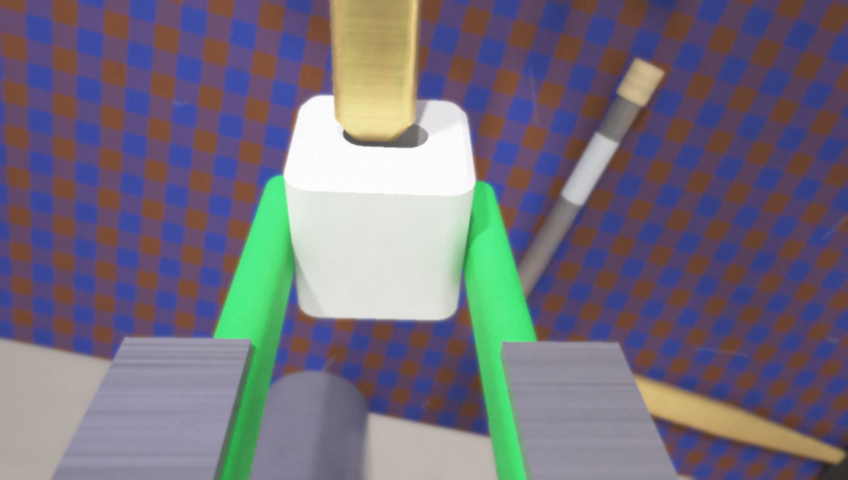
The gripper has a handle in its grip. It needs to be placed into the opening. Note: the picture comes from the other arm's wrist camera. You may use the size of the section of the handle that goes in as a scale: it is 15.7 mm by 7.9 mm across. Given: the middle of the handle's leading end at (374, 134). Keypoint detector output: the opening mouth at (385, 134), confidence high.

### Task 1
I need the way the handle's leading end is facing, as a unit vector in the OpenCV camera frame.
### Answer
[-0.06, 0.76, 0.64]
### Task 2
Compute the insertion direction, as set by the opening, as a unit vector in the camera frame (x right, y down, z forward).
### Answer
[-0.06, 0.74, 0.67]
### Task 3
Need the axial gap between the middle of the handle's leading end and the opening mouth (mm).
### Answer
0.2 mm
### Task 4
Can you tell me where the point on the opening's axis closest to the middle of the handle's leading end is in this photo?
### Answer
(385, 133)
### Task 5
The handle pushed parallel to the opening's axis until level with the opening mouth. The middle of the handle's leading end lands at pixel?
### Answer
(374, 135)
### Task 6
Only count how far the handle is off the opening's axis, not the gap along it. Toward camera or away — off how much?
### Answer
0.6 mm toward the camera.
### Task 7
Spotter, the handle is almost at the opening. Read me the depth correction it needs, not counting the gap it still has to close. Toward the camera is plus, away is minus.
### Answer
-0.6 mm
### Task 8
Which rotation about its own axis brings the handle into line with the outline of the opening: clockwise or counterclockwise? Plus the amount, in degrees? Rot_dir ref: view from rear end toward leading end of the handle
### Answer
0°
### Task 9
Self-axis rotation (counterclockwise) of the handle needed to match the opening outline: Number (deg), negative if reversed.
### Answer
0
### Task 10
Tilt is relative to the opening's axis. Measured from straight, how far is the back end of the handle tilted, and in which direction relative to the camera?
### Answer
2°, away from the camera
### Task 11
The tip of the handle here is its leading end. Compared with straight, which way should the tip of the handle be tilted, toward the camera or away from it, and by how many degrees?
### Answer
Away from the camera, 2°
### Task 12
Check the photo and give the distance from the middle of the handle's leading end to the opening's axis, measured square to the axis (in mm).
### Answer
2.3 mm
